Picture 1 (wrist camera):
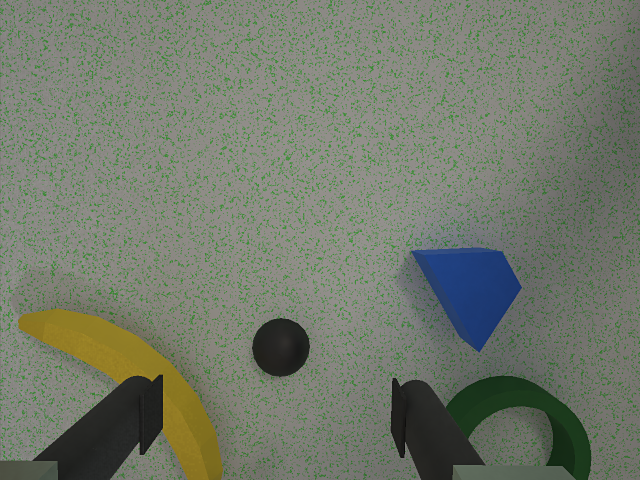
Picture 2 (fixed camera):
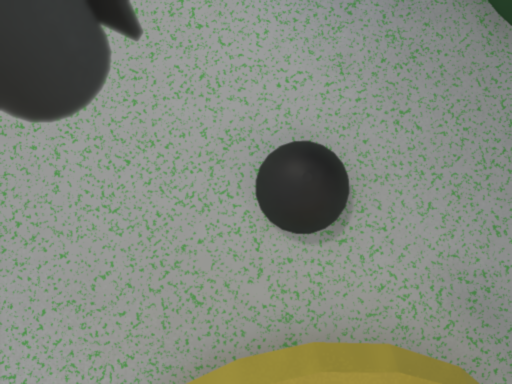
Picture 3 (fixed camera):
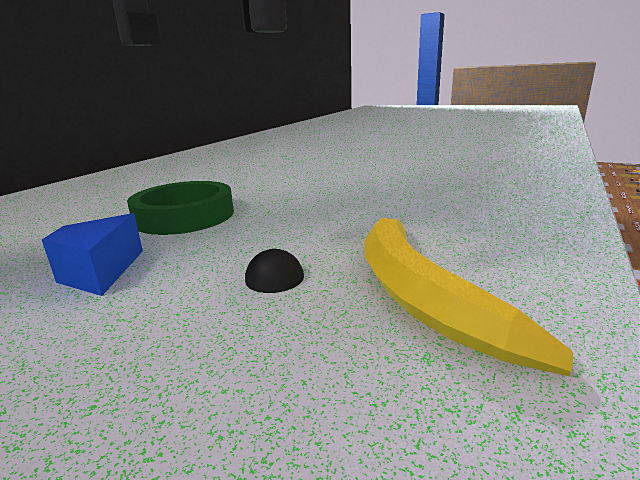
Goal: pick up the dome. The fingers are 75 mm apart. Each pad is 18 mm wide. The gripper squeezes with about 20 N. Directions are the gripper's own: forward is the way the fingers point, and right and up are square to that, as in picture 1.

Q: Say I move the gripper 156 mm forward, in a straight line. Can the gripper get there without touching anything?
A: No.

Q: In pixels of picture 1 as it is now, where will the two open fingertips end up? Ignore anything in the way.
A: [244, 301] and [348, 303]

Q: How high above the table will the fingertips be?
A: -7 mm

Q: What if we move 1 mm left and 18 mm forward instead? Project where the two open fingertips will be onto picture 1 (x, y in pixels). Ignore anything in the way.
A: [177, 378] and [377, 381]
